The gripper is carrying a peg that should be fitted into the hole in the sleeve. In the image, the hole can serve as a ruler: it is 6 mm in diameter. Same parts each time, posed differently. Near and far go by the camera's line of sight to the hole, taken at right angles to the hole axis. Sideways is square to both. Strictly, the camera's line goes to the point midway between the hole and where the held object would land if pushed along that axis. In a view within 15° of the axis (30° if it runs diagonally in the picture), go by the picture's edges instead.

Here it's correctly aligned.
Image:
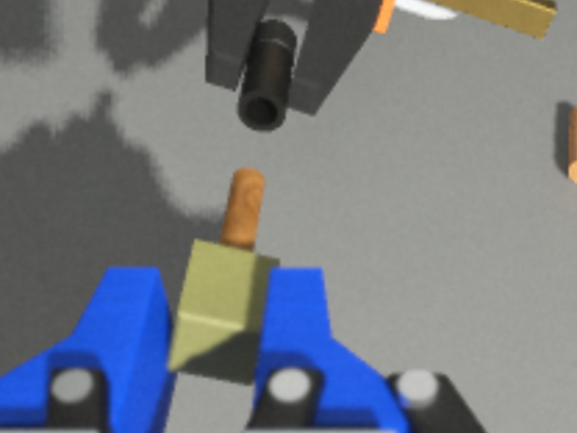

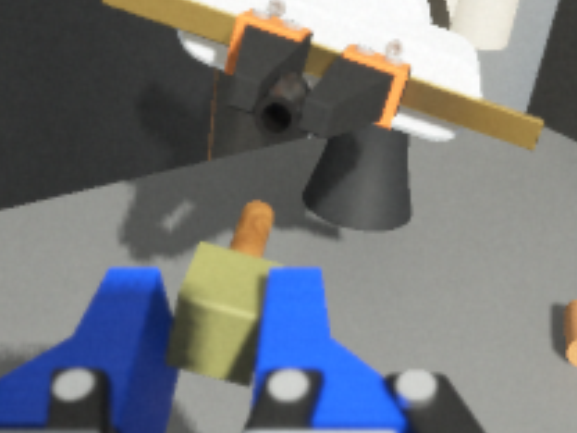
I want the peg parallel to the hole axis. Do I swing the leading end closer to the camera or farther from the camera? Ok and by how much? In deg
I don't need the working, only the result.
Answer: 8° farther
